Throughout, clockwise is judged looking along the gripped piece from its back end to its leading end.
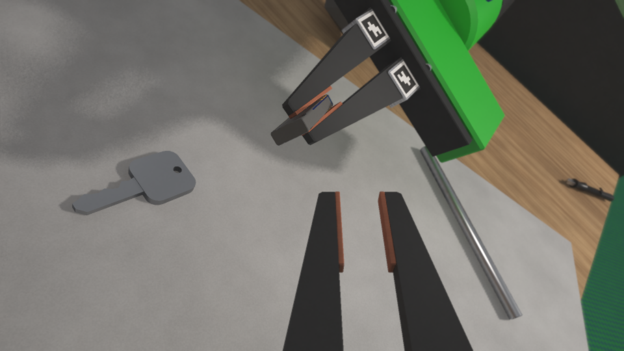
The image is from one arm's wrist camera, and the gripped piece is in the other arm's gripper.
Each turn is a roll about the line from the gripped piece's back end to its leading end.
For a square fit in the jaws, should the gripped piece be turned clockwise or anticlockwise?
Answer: Clockwise
